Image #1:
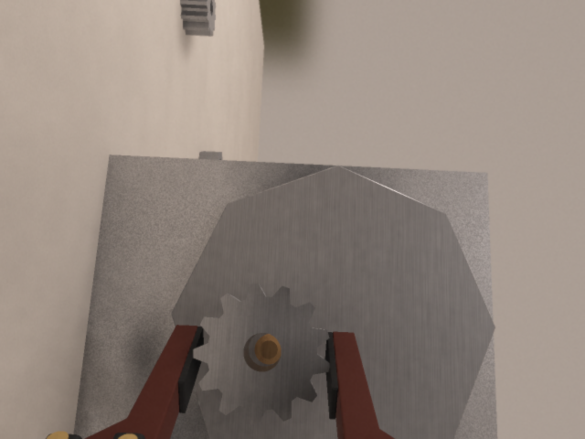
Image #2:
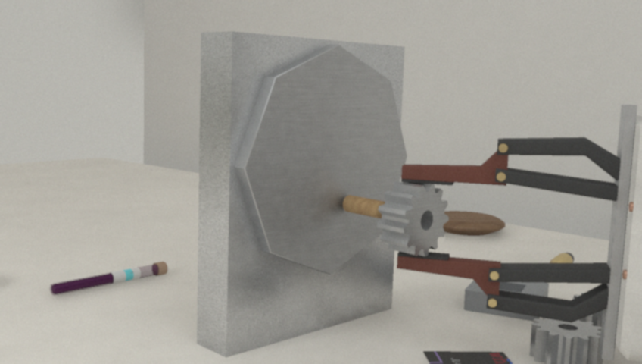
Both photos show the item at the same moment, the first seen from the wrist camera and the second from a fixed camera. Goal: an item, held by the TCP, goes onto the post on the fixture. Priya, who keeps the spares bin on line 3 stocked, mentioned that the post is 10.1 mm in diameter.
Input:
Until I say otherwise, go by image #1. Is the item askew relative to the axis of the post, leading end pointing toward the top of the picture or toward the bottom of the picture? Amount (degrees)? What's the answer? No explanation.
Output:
0°

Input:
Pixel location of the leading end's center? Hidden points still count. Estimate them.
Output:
(265, 348)

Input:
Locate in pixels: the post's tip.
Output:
(268, 349)

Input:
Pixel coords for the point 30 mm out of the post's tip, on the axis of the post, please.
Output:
(264, 355)

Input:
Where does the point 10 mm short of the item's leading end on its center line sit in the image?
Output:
(263, 350)

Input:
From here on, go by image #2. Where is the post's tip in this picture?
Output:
(384, 210)

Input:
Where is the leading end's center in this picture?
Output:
(400, 215)

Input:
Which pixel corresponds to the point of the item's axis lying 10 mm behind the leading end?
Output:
(414, 217)

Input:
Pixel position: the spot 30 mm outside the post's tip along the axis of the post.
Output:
(426, 218)

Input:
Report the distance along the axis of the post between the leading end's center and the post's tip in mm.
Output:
12.2 mm

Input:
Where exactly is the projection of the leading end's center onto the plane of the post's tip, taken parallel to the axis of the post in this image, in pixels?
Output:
(383, 211)

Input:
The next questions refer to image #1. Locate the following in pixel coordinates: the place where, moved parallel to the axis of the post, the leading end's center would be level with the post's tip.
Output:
(266, 347)
